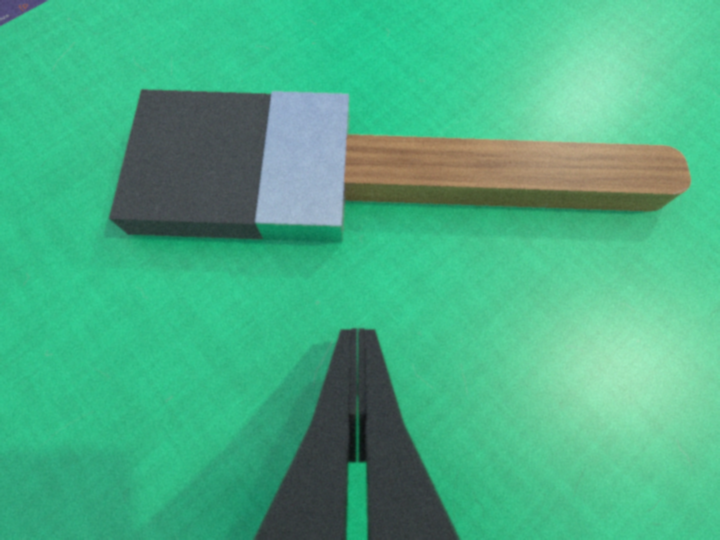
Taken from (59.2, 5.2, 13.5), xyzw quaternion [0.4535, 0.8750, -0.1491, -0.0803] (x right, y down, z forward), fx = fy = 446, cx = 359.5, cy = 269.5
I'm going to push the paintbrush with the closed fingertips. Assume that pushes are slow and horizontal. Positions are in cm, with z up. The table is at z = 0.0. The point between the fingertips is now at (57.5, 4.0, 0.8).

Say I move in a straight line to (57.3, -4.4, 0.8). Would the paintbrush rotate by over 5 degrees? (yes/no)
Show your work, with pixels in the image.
The push goes from (357, 349) to (147, 191).
In the image, it goes mostly left.
The center of mass is at (345, 167).
The push's line passes below the center of mass.
Pushing left, below the center of mass, turns it clockwise.
Answer: yes

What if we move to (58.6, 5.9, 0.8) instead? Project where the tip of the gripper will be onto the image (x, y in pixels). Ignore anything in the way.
(393, 424)
